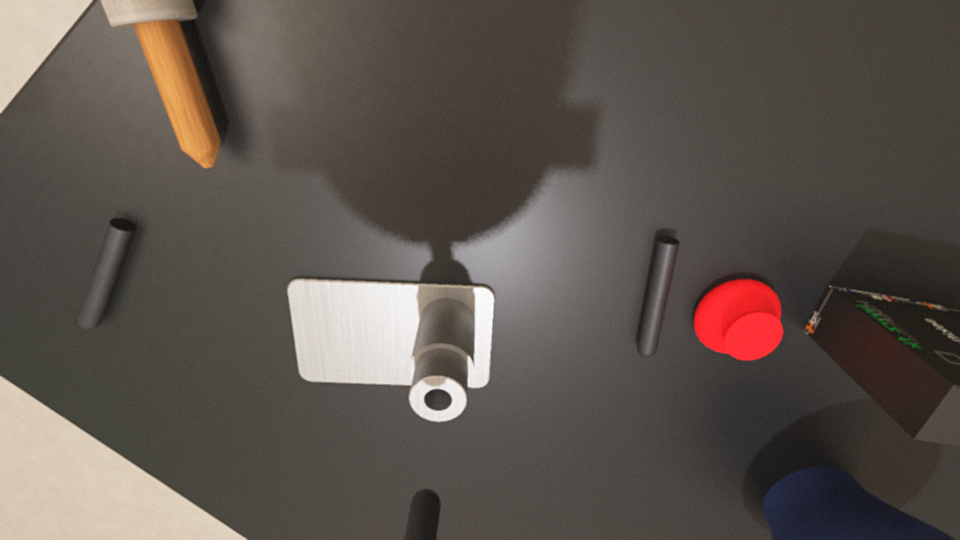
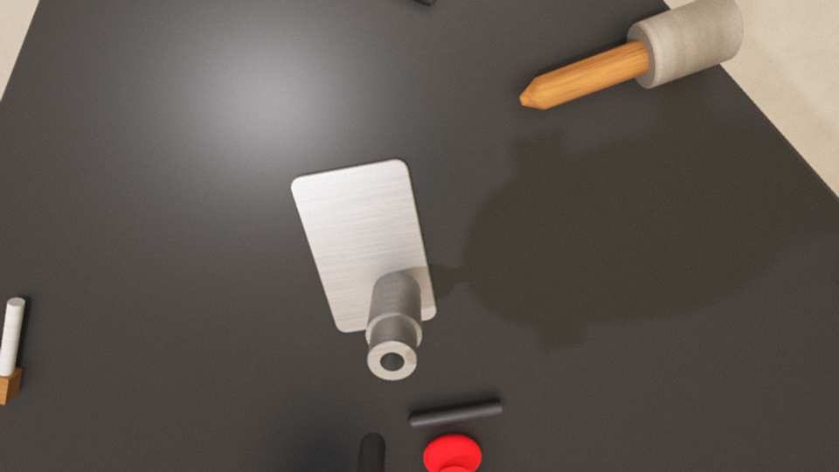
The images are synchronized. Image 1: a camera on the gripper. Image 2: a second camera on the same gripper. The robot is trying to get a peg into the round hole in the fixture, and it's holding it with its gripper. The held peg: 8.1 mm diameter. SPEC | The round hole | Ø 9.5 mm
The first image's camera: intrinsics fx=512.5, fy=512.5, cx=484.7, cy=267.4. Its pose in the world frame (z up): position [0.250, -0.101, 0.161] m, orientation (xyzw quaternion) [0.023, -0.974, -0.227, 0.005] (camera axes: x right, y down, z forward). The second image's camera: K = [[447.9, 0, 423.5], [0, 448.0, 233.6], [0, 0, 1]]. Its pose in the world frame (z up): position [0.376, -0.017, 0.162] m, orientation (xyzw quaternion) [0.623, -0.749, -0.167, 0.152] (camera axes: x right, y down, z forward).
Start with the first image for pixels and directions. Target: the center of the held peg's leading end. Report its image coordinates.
(427, 493)
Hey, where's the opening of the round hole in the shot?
(438, 399)
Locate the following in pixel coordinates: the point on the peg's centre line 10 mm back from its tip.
(422, 524)
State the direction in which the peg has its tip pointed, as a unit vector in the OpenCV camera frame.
[0.03, -0.42, 0.91]
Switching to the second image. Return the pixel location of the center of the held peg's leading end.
(373, 435)
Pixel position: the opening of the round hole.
(392, 361)
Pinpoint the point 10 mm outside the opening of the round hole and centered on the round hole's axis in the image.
(391, 381)
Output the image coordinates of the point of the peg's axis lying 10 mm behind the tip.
(371, 463)
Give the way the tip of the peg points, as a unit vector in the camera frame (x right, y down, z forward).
[-0.04, -0.41, 0.91]
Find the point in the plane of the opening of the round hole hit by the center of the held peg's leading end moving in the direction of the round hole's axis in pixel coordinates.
(380, 363)
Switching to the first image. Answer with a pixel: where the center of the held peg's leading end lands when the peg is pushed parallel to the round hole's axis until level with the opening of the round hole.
(437, 410)
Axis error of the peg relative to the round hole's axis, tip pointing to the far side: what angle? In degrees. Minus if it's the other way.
1
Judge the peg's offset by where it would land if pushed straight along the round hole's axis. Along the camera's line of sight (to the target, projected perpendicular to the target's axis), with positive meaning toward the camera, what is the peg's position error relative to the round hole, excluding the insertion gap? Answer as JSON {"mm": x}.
{"mm": -5}
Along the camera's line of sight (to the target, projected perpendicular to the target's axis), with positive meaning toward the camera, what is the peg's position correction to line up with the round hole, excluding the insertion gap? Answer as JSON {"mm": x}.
{"mm": 5}
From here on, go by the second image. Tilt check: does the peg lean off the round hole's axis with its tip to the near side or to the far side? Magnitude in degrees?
far side, 2 degrees
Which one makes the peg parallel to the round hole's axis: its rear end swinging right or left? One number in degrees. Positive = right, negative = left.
-1
